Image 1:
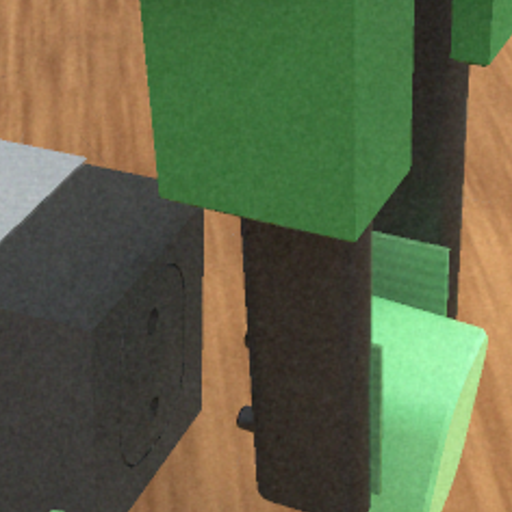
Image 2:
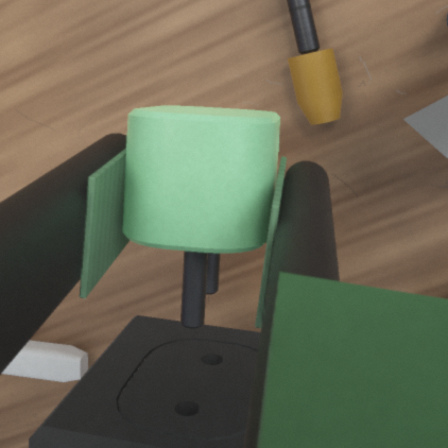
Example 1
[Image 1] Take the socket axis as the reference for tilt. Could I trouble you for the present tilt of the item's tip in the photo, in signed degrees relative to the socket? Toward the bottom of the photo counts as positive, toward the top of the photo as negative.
-4°

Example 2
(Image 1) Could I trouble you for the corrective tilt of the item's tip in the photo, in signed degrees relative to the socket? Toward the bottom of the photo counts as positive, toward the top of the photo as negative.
+4°

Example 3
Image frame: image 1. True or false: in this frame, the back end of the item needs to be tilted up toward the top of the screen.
True

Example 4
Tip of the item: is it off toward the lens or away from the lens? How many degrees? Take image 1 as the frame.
Toward the lens, 3°

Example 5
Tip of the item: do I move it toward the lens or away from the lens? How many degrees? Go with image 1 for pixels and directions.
Away from the lens, 3°

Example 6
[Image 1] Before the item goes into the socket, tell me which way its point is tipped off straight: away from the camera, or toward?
Toward

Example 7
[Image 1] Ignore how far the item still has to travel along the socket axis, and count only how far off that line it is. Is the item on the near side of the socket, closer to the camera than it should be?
Yes

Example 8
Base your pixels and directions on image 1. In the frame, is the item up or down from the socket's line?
It's up from the line in the frame.

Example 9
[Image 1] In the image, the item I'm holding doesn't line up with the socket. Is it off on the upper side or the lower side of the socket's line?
upper
